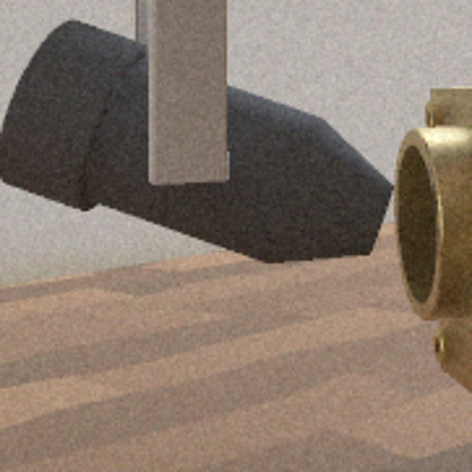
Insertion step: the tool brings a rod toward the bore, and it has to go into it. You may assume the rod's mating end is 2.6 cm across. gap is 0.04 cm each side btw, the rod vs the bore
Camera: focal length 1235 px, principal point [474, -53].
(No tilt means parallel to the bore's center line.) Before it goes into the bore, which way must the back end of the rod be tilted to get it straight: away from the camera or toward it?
The back end must be tilted 14° toward the camera.

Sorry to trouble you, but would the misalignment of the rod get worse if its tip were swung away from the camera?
No

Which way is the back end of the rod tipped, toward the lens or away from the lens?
Away from the lens

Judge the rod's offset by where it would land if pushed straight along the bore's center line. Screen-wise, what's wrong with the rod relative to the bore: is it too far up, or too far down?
It's too far up on the screen.

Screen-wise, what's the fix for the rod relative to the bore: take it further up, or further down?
Take it further down on the screen.

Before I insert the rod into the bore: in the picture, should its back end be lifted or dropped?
Dropped
